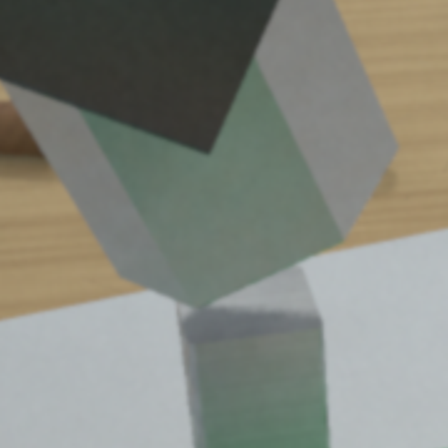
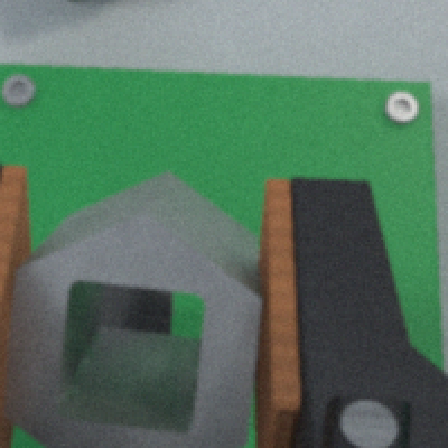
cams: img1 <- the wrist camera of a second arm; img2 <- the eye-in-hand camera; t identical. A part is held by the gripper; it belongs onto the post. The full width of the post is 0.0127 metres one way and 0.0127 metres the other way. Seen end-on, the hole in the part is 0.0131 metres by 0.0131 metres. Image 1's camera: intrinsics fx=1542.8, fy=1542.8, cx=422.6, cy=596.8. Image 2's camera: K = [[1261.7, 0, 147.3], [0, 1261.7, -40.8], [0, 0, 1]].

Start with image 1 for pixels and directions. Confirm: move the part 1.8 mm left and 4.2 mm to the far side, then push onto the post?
No. Swing the part's top 21.6° right, pivoting on its lower end. Turn it 3.9° counterclockwise, as seen from its top. Then make that move, and slide it straight on.
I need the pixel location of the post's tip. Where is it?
[246, 303]
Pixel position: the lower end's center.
[259, 216]
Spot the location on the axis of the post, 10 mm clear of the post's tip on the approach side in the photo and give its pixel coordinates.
[237, 204]
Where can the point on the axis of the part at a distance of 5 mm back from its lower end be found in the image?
[233, 167]
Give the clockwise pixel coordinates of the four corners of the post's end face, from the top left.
[172, 279], [301, 264], [325, 327], [187, 345]
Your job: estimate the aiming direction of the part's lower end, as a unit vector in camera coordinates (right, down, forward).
[0.37, 0.68, 0.63]
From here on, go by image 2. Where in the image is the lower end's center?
[157, 280]
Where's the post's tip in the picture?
[124, 304]
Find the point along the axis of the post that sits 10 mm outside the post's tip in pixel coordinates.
[122, 290]
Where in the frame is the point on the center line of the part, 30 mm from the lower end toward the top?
[137, 336]
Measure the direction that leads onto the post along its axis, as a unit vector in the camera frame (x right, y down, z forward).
[0.01, 0.42, 0.91]
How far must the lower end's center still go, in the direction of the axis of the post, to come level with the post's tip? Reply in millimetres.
10.8 mm
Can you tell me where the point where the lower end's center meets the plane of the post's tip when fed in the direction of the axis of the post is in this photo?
[158, 295]
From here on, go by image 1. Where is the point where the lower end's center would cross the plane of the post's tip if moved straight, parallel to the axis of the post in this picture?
[268, 324]
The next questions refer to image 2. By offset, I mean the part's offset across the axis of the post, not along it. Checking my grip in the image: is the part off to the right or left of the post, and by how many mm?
Right, 4.4 mm
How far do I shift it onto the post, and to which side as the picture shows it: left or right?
4.4 mm to the left
